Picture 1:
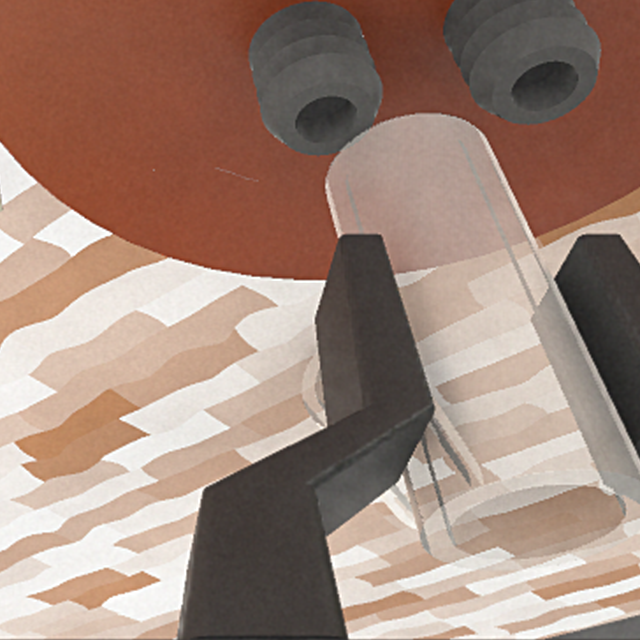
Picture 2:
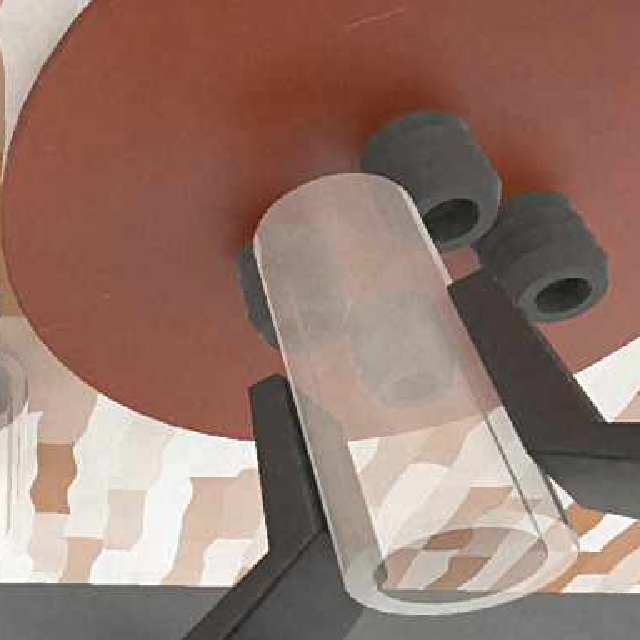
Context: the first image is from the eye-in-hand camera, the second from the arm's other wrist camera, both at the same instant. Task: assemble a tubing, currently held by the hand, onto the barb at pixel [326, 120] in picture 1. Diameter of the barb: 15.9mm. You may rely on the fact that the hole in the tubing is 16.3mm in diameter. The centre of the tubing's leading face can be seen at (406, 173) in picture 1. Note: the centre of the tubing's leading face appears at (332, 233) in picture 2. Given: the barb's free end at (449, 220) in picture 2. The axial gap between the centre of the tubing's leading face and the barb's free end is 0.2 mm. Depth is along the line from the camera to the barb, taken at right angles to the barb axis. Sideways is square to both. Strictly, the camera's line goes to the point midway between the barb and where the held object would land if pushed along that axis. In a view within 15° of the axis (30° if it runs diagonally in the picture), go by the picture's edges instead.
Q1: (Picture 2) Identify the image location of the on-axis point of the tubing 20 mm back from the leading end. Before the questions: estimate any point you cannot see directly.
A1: (373, 342)

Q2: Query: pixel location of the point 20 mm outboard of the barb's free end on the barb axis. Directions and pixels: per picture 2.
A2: (507, 329)

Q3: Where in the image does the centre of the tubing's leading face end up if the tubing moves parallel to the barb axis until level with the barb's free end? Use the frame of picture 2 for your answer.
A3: (332, 232)

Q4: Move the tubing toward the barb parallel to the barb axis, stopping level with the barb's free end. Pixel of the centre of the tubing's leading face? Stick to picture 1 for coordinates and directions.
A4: (406, 172)

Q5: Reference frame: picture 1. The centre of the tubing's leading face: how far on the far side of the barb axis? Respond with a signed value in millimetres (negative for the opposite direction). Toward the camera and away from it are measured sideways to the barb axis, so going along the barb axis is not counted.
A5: 13.9

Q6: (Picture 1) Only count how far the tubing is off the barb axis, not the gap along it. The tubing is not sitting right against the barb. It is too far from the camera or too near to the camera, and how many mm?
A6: Too far from the camera, by 13.9 mm.

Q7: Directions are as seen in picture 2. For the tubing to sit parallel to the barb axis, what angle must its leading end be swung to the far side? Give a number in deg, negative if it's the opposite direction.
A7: -0.2
